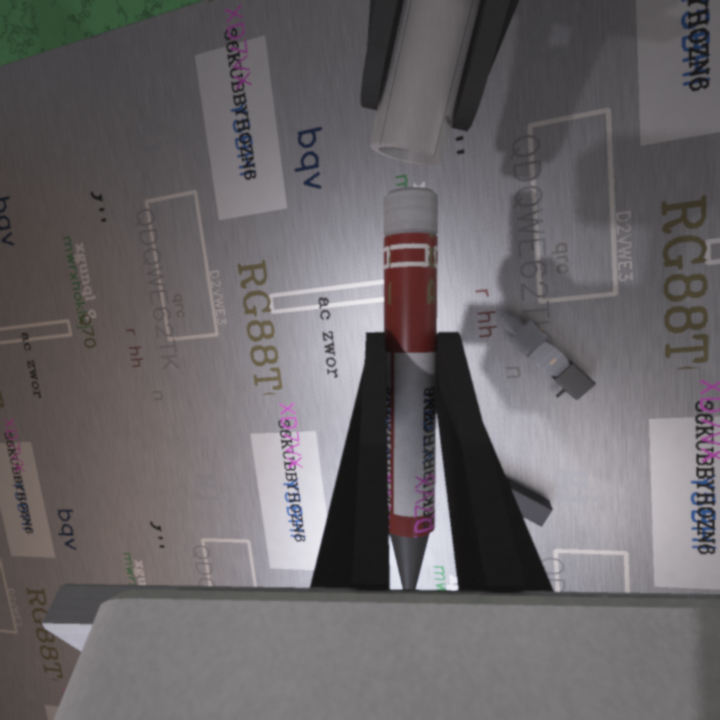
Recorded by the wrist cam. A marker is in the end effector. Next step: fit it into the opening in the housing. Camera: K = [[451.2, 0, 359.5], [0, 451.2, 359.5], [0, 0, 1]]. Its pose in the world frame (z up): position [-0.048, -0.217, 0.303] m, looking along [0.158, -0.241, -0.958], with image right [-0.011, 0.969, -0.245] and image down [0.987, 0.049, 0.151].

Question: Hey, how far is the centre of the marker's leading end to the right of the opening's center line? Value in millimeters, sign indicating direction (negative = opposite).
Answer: +3.4
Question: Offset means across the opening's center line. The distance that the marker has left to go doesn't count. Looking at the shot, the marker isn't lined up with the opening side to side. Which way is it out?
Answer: Right
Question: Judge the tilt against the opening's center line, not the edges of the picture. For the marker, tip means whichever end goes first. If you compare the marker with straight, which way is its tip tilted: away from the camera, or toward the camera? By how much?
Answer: Away from the camera, 9.9 degrees
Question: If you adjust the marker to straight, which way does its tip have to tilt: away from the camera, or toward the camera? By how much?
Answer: Toward the camera, 9.9 degrees
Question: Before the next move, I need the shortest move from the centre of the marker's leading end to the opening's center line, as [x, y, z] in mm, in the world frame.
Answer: [-1.3, -4.4, -5.7]
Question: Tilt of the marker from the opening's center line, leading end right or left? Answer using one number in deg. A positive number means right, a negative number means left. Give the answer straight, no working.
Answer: -13.4
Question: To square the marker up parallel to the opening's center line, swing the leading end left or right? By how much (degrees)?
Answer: Right, 13.4 degrees
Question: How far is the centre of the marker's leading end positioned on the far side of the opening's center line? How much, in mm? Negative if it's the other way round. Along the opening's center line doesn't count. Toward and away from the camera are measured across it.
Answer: -6.4
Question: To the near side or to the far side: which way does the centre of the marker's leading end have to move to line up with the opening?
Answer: Far side
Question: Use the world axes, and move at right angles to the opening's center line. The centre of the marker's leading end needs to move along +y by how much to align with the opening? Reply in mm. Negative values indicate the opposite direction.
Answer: -4.4
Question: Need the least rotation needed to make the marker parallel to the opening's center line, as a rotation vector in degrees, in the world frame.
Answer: [1, 7, -15]
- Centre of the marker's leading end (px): (410, 193)
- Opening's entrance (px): (406, 155)
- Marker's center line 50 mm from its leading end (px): (409, 391)
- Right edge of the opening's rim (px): (433, 161)
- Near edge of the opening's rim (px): (407, 149)
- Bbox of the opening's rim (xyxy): [378, 146, 433, 163]
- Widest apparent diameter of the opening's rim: 56 px
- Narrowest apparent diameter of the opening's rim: 11 px
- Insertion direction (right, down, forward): [0.22, -0.94, -0.25]
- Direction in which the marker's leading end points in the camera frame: [0.00, -1.00, -0.08]
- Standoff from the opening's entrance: 9.6 mm
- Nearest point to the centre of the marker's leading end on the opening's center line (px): (397, 193)
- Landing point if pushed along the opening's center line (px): (420, 153)
